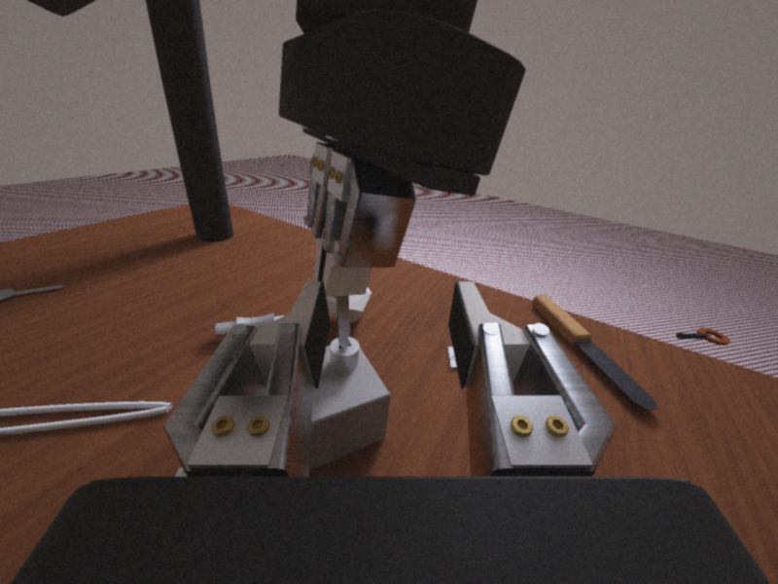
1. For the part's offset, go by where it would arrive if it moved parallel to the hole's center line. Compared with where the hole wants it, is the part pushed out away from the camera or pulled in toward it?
Pulled in
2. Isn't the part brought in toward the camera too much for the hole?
Yes
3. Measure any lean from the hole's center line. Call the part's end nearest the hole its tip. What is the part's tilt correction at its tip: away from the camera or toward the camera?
The tip needs 8° away from the camera.
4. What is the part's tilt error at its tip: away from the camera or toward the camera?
The tip is off by 8° toward the camera.
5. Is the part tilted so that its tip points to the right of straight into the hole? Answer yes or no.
yes
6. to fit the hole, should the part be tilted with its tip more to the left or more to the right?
left
